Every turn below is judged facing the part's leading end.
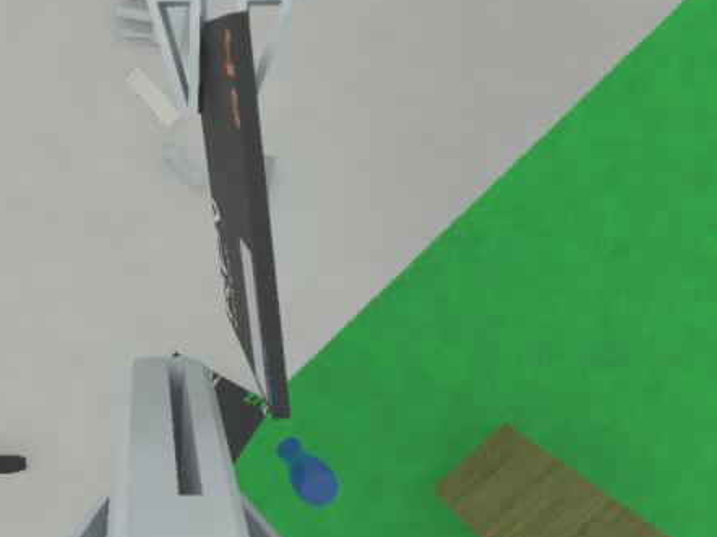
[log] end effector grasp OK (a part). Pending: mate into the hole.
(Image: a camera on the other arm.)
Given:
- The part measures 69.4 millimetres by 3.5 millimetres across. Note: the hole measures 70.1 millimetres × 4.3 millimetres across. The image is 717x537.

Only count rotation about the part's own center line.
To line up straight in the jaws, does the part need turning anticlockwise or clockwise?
anticlockwise

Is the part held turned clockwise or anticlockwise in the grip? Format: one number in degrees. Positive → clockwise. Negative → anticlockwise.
+12
